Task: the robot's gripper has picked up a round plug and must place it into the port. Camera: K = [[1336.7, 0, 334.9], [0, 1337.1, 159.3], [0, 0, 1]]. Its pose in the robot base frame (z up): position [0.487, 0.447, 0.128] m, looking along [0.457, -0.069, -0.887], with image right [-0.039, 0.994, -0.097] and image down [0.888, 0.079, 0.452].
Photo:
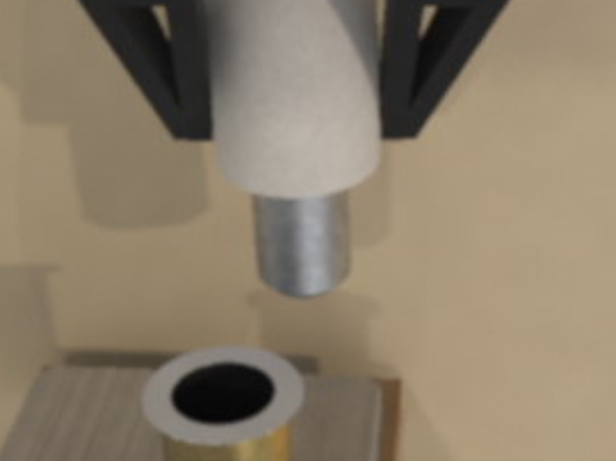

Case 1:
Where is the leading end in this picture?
x=304, y=279

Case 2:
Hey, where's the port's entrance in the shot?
x=223, y=392

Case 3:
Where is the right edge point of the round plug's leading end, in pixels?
x=337, y=277

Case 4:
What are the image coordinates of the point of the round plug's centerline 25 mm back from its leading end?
x=292, y=49

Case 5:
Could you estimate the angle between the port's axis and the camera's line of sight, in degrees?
54°

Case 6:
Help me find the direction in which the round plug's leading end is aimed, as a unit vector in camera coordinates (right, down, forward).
[0.03, 0.87, 0.48]

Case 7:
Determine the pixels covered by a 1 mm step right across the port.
10.8

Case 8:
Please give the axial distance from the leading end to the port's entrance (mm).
4.4 mm

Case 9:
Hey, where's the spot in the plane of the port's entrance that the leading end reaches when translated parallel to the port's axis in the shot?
x=306, y=317

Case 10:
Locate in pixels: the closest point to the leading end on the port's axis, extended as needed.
x=219, y=353

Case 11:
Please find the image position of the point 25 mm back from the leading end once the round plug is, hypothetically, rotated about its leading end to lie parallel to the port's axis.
x=293, y=45

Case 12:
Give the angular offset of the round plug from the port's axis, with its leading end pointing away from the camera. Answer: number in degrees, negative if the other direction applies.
2

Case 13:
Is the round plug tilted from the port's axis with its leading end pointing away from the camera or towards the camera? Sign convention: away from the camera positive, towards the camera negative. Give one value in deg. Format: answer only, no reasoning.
2

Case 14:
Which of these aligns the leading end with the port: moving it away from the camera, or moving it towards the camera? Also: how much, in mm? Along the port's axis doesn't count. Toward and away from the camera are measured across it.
Towards, 11.6 mm

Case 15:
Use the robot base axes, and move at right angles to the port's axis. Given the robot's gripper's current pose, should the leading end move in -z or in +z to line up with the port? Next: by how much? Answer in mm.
+z, 13.0 mm

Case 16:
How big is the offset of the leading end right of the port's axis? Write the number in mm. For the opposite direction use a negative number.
8.4

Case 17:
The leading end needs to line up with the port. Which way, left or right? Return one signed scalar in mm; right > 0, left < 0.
-8.4

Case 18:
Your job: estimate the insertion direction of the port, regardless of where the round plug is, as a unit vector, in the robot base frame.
[1.00, 0.07, 0.00]

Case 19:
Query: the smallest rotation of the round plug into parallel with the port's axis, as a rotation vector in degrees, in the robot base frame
[0, -2, 0]
